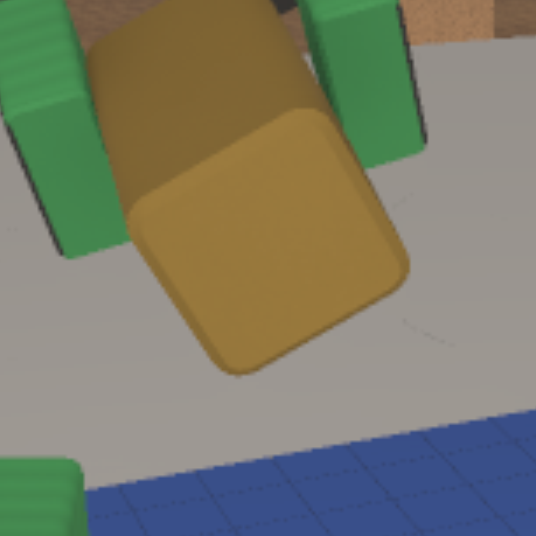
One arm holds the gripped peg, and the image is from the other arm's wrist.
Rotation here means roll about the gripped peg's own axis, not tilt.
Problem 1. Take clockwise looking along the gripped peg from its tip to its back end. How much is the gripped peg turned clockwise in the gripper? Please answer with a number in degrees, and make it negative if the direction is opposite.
-14
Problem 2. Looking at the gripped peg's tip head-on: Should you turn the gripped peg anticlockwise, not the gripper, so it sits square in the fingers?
No
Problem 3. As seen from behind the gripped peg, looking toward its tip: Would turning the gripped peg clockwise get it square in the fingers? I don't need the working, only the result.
No
